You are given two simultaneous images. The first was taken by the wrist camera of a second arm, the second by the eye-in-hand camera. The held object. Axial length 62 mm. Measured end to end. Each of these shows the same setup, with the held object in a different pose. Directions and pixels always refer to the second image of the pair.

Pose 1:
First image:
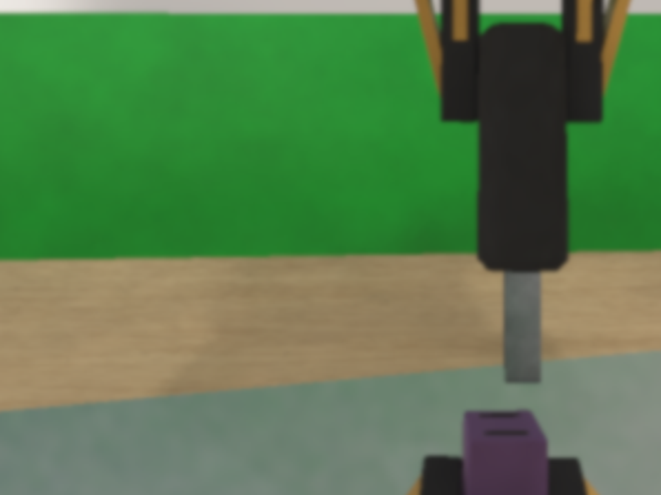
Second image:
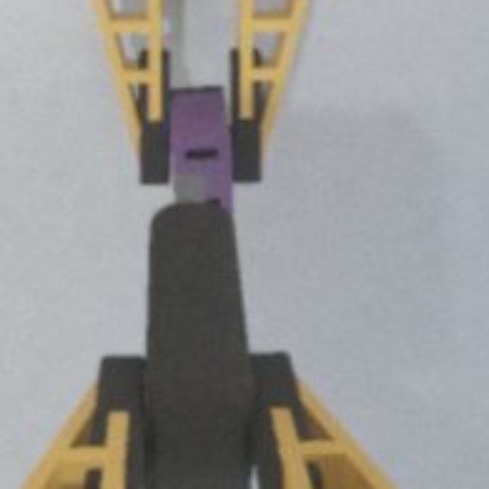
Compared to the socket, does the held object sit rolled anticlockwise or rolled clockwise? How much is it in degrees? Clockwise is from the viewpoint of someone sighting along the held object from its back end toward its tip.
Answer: 4 degrees clockwise

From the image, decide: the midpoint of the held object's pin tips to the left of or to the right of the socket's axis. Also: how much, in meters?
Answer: 0.003 m left

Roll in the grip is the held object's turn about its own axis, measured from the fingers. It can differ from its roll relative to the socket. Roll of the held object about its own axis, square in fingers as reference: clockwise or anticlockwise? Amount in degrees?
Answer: 0 degrees

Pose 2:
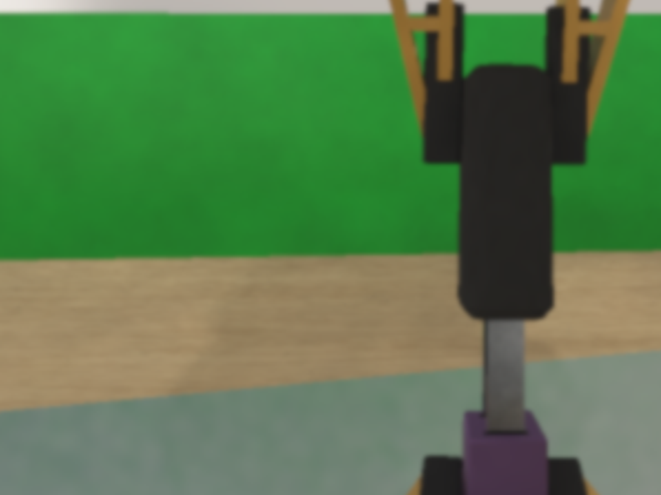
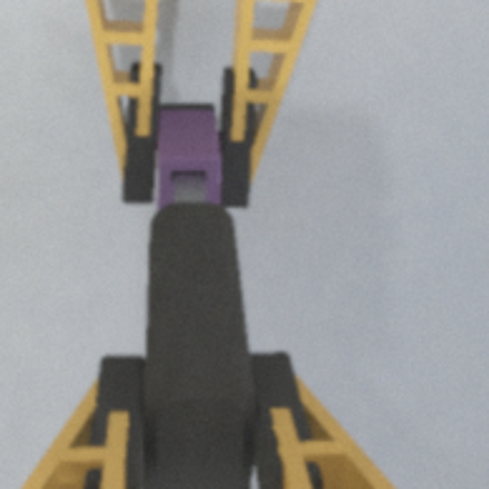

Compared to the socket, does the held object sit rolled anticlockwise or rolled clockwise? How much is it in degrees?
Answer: 0 degrees

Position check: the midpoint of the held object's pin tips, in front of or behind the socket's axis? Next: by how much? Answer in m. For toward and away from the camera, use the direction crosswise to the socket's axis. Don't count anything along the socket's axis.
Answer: 0.000 m

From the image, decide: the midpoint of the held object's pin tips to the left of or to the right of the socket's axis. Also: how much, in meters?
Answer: 0.000 m

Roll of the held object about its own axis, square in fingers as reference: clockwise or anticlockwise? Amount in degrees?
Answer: 0 degrees

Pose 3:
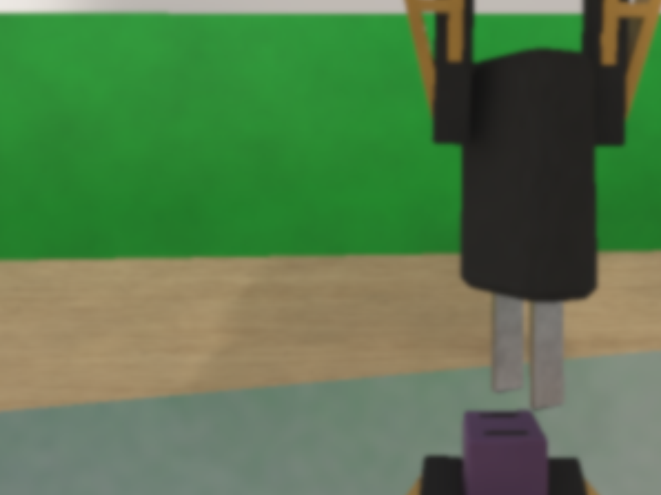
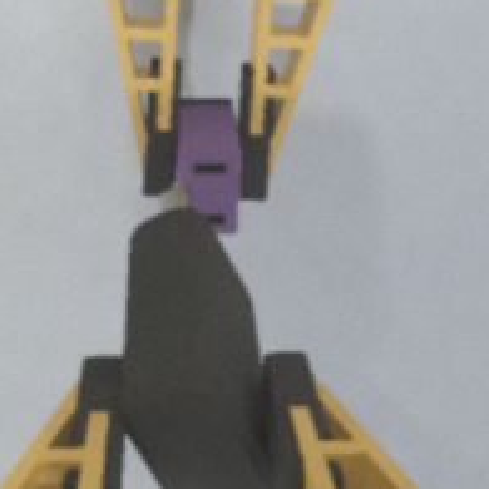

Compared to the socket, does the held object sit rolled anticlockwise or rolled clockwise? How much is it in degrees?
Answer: 27 degrees anticlockwise

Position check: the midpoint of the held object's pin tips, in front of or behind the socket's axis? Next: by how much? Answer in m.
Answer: 0.002 m behind

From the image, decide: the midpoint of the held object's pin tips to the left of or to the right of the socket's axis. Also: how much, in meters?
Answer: 0.005 m left

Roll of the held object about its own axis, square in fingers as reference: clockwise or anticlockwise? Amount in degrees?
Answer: 27 degrees anticlockwise
